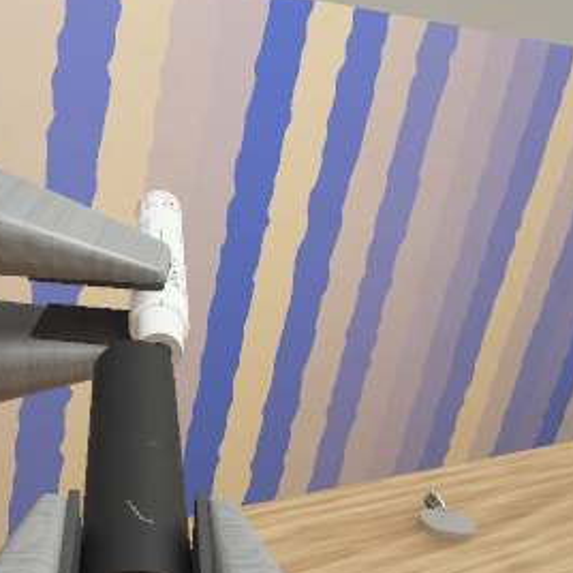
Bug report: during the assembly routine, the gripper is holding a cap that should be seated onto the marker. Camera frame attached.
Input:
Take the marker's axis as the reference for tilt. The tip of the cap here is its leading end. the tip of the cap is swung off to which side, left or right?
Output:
left
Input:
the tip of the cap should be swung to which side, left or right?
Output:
right
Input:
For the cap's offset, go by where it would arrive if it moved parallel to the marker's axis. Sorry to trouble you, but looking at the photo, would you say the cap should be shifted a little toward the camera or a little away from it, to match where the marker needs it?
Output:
away
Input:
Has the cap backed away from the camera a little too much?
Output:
No
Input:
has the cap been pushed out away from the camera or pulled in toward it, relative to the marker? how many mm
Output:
pulled in toward the camera, 1.6 mm
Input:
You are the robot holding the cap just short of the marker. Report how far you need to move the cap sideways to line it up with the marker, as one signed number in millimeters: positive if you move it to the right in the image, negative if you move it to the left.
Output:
+4.7 mm
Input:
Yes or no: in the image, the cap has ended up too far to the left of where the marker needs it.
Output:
Yes
